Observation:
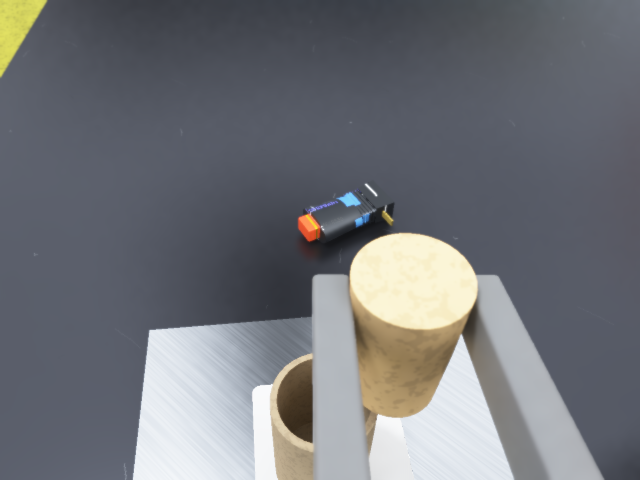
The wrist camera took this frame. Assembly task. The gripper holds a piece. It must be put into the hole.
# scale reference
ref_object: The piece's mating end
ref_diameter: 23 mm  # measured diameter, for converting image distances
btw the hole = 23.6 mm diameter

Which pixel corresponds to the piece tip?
(392, 378)

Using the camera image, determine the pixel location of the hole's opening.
(324, 398)

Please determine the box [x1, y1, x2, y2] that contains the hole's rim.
[276, 357, 371, 445]

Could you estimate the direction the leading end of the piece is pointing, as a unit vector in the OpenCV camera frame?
[-0.02, 0.71, 0.71]

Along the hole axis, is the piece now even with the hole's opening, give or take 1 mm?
no

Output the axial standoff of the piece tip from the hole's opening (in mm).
8 mm

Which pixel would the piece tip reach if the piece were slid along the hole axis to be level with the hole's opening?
(388, 394)

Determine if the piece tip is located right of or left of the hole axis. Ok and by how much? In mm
right, 16 mm

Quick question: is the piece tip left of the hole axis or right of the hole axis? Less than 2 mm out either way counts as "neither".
right

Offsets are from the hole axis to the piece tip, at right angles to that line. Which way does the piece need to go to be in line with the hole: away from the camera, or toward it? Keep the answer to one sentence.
It needs to go toward the camera.

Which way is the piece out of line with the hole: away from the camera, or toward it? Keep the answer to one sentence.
It is out of line away from the camera.

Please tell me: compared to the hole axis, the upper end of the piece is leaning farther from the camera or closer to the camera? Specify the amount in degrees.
farther, 1°
